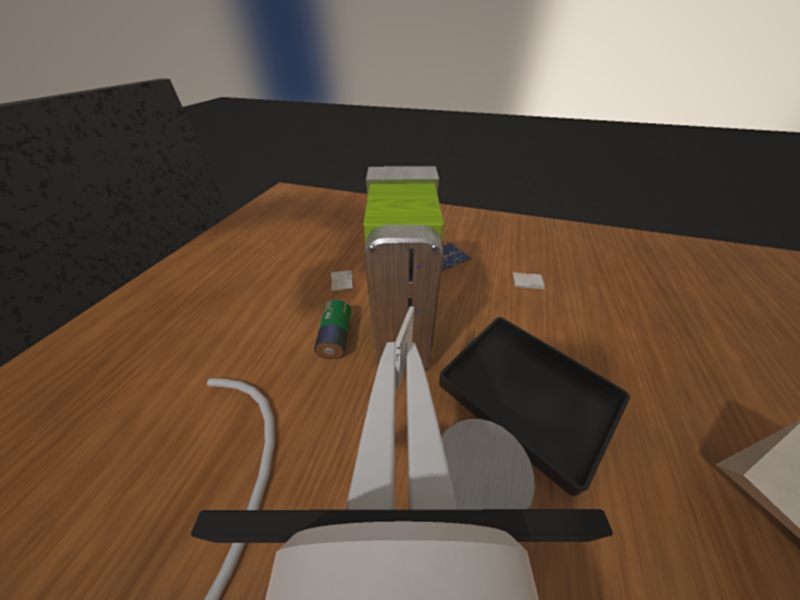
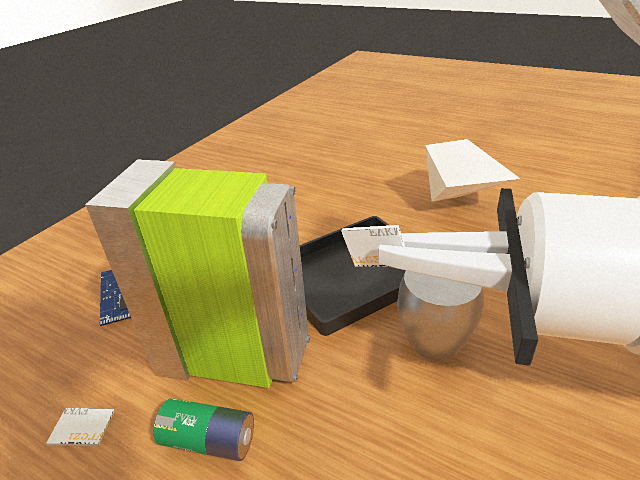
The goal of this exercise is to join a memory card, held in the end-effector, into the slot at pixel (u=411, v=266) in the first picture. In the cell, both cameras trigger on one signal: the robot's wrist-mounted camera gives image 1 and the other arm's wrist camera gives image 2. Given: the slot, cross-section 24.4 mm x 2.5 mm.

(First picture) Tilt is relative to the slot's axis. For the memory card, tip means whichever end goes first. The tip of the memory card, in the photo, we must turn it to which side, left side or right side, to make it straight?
left
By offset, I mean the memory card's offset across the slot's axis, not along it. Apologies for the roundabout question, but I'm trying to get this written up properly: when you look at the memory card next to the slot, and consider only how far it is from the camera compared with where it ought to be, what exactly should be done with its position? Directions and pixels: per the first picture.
Move it closer to the camera
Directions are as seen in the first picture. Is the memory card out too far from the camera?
Yes
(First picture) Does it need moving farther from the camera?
No.
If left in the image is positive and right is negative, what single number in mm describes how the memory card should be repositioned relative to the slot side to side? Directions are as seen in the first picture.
-1.7 mm
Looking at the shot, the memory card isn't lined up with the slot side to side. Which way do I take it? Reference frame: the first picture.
Right
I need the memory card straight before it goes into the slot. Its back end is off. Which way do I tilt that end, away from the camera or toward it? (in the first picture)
Away from the camera.
